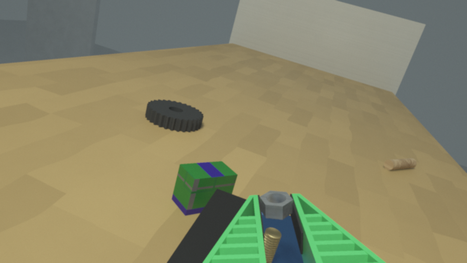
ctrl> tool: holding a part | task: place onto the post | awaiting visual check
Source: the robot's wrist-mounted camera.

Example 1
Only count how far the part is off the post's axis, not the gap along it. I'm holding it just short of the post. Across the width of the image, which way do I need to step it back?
To the right.
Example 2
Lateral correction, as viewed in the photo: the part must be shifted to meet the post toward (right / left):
Right
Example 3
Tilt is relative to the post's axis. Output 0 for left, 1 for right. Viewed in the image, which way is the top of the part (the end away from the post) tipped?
0
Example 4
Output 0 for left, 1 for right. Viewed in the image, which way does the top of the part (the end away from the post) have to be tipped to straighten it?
1
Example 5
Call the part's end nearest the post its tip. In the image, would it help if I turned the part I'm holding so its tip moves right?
No
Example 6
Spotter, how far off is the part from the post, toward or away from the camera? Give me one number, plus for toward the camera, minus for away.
+1.9 mm
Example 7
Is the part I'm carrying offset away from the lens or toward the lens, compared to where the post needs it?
It's offset toward the lens.
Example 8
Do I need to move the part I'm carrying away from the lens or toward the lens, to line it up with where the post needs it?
I need to move it away from the lens.
